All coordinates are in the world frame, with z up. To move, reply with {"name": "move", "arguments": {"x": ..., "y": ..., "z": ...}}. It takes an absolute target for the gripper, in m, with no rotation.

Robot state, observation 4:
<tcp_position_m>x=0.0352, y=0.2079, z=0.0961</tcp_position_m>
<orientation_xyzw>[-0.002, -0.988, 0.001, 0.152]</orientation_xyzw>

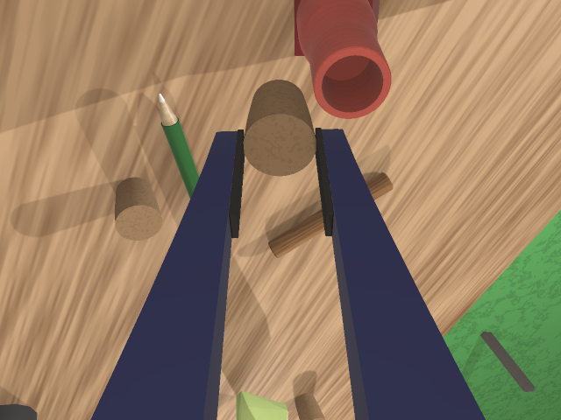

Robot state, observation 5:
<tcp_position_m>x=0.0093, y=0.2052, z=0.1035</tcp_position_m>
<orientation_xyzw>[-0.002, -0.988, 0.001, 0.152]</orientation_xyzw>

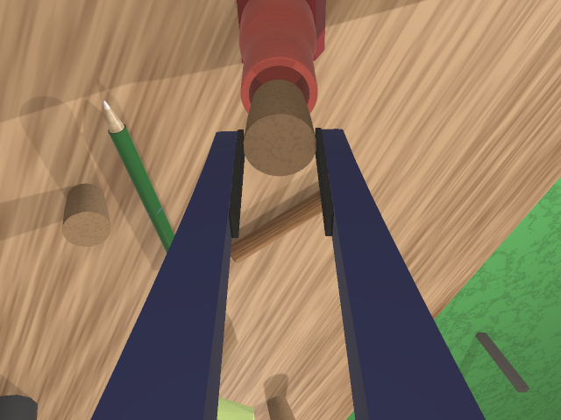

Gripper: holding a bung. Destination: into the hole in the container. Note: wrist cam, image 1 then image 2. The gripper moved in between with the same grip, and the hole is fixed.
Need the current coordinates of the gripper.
x=0.0093, y=0.2052, z=0.1035

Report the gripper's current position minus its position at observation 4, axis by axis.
x=-0.0259, y=-0.0027, z=0.0074
